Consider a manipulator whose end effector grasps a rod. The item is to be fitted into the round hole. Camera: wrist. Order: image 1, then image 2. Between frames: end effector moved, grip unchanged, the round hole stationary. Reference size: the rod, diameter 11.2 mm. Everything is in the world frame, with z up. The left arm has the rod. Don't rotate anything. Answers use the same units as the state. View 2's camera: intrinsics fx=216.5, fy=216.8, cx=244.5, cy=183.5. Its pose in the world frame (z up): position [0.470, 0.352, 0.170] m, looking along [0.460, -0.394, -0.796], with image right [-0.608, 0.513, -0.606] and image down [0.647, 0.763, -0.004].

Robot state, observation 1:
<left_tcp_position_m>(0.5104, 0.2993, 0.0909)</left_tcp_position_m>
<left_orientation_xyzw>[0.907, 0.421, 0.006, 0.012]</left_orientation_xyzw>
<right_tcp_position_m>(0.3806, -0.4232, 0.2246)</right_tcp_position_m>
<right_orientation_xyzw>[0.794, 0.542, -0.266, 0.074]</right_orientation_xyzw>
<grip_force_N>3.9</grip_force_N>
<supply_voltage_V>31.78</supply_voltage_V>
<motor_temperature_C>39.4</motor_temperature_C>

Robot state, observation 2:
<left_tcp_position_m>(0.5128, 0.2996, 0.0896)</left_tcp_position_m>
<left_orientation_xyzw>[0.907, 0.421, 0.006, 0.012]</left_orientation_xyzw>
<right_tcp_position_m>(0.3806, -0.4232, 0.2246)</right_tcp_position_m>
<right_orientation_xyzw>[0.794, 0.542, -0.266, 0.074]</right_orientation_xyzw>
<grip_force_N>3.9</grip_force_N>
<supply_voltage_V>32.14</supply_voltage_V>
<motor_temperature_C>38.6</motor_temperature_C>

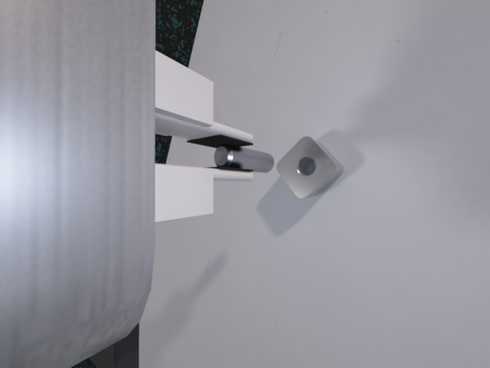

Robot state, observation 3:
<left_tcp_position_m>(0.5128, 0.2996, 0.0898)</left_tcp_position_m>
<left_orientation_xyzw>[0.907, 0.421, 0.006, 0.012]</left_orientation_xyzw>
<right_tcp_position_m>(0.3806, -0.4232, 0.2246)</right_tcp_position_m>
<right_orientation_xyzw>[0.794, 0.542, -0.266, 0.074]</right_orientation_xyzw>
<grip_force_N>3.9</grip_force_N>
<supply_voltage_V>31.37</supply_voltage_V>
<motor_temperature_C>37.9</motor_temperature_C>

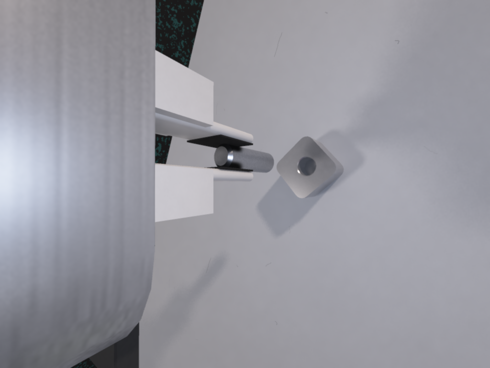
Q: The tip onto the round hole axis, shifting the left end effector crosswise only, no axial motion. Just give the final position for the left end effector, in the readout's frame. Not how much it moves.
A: (0.5035, 0.3083, 0.0898)

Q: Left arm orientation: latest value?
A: [0.907, 0.421, 0.006, 0.012]

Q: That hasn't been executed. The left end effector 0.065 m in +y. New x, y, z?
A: (0.5128, 0.3646, 0.0898)
